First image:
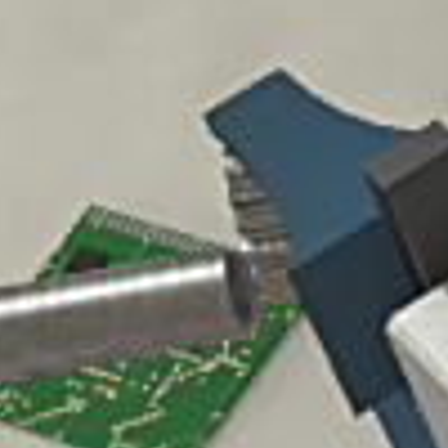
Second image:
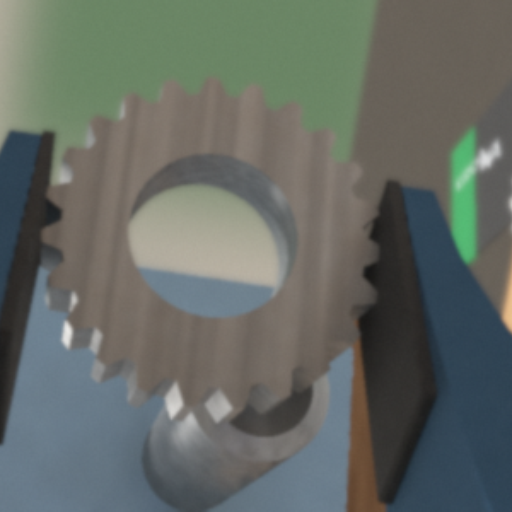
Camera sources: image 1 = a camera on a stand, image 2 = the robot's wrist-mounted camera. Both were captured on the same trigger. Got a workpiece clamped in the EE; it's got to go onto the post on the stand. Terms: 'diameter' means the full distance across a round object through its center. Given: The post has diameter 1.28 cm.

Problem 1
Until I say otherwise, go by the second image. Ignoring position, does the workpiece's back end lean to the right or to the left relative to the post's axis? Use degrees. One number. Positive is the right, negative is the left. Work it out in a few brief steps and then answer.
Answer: Leading end at [199, 259]
10 mm back along its center line: [216, 226]
If it were straight, that would be at [215, 224]
The difference has a component of 1.5 px to the right
At about 12.21 px/mm, that's 1.5 / 12.21 = 0.1 mm
Its back end leans asin(0.1 / 10) = 1° that way, so its leading end points to the left
Answer: 1
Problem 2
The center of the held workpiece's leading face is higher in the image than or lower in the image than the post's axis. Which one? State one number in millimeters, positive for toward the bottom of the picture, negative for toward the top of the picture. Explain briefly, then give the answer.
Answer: Leading end at [199, 259], post at [261, 383]
Gap along the axis ≈ 2.4 mm
Pushed straight on, it lands at [196, 267]
Its miss has a component of 115.7 px toward the top of the picture
Scale that way ≈ 11.08 px/mm
Offset = 115.7 / 11.08 = 10.4 mm
Answer: -10.4
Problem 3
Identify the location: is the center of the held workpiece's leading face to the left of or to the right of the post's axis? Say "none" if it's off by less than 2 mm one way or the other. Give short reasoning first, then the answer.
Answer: Leading end at [199, 259], post at [261, 383]
Gap along the axis ≈ 2.4 mm
Pushed straight on, it lands at [196, 267]
Its miss has a component of 59.7 px to the left
Scale that way ≈ 11.11 px/mm
Offset = 59.7 / 11.11 = 5.4 mm
Answer: left
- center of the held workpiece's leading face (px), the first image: [251, 202]
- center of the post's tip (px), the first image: [252, 289]
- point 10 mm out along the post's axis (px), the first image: [324, 276]
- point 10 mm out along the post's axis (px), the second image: [283, 359]
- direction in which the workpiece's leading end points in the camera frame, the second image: [-0.05, 0.39, 0.92]
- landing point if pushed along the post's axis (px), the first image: [234, 205]
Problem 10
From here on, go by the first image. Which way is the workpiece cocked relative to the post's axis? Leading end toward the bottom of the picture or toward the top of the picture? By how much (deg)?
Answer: 1° up
